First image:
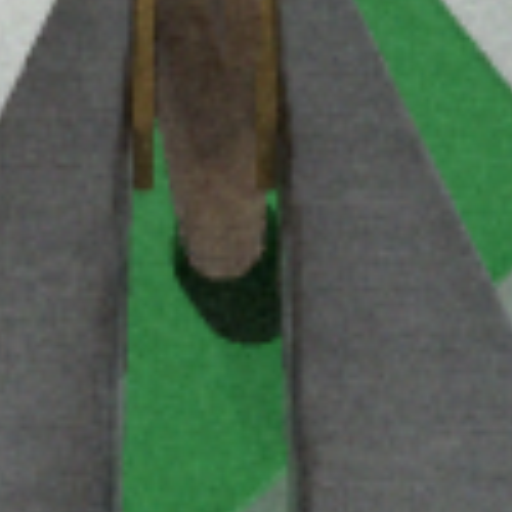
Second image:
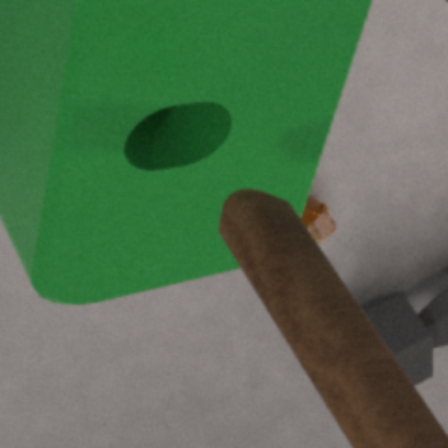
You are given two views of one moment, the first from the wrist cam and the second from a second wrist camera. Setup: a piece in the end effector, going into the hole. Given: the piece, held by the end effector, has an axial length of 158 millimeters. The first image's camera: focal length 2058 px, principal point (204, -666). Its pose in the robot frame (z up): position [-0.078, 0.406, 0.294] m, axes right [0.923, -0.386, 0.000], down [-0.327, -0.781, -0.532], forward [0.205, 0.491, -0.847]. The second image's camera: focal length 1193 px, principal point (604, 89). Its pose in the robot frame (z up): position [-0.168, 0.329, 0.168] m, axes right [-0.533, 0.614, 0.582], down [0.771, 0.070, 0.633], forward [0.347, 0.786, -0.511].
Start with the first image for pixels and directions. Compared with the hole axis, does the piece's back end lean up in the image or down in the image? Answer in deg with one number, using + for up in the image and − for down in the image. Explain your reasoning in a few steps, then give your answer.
Leading end at (218, 223)
50 mm back along its center line: (213, 135)
If it were straight, that would be at (222, 128)
The difference has a component of 6.7 px down in the image
At about 12.02 px/mm, that's 6.7 / 12.02 = 0.6 mm
Its back end leans asin(0.6 / 50) = 1° that way, so its leading end points up in the image
Answer: -1
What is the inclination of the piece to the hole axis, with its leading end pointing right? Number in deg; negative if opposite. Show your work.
Leading end at (218, 223)
50 mm back along its center line: (213, 135)
If it were straight, that would be at (222, 128)
The difference has a component of 9.1 px left
At about 11.42 px/mm, that's 9.1 / 11.42 = 0.8 mm
Its back end leans asin(0.8 / 50) = 1° that way, so its leading end points right
Answer: +1
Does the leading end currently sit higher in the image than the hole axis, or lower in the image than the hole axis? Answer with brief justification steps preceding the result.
Leading end at (218, 223), hole at (240, 265)
Gap along the axis ≈ 17.2 mm
Pushed straight in, it lands at (217, 247)
Its miss has a component of 17.1 px up in the image
Scale that way ≈ 9.43 px/mm
Offset = 17.1 / 9.43 = 1.8 mm
Answer: Higher
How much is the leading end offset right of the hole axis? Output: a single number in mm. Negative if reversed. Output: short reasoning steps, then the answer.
Leading end at (218, 223), hole at (240, 265)
Gap along the axis ≈ 17.2 mm
Pushed straight in, it lands at (217, 247)
Its miss has a component of 22.3 px left
Scale that way ≈ 8.69 px/mm
Offset = 22.3 / 8.69 = 2.6 mm
Answer: -2.6
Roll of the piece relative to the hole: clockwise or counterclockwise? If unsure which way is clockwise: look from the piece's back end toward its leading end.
Clockwise
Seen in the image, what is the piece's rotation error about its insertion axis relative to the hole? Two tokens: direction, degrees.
clockwise 21
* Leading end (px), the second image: (244, 202)
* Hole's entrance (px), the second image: (179, 136)
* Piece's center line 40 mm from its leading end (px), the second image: (372, 399)
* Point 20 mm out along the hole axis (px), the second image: (232, 223)
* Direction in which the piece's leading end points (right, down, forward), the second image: [-0.59, -0.62, 0.52]
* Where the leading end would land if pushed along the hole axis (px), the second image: (198, 129)
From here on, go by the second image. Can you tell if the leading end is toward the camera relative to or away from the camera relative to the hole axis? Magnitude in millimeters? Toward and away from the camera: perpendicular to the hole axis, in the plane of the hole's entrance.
Away, 0.7 mm
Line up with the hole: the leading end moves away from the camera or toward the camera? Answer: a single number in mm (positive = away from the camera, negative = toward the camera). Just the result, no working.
-0.7
